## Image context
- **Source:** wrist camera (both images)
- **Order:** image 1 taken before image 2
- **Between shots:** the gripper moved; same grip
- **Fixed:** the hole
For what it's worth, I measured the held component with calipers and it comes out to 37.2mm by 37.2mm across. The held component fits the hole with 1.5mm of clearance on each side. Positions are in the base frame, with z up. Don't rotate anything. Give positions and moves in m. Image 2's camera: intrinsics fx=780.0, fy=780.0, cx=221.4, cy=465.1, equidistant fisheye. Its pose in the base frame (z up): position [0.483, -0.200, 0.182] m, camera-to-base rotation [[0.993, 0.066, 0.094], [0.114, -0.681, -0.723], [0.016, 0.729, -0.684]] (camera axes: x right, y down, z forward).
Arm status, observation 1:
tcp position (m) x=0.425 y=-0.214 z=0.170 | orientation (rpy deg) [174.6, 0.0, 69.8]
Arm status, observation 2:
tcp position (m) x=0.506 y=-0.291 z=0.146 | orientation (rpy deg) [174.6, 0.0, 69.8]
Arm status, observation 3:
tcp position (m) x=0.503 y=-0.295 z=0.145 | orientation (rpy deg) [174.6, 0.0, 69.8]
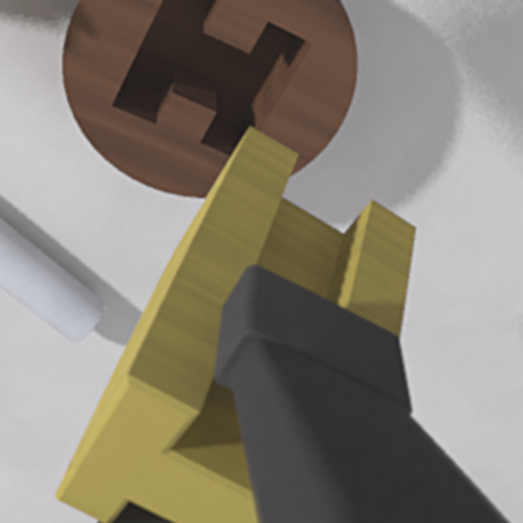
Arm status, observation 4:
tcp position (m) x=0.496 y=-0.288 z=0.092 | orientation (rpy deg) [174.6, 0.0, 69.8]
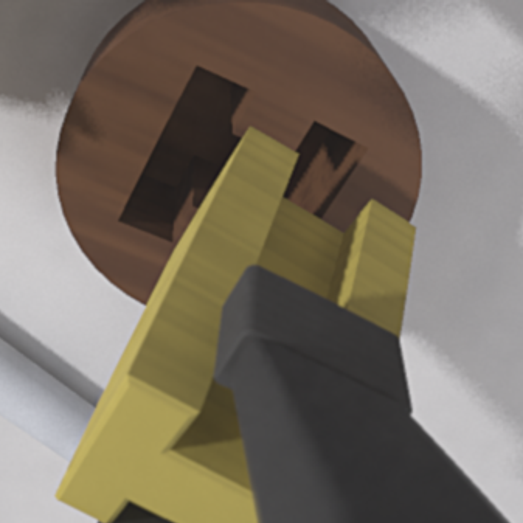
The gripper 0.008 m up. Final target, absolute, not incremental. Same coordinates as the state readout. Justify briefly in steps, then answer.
Now at x=0.496 y=-0.288 z=0.092
Move by x=0.000 y=0.000 z=0.008
x: 0.496 + 0.000 = 0.496
y: -0.288 + 0.000 = -0.288
z: 0.092 + 0.008 = 0.100
=> x=0.496 y=-0.288 z=0.100
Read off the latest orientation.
[174.6, 0.0, 69.8]
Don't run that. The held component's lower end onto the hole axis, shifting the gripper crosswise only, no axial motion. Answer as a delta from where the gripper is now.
x=-0.010 y=0.004 z=0.000
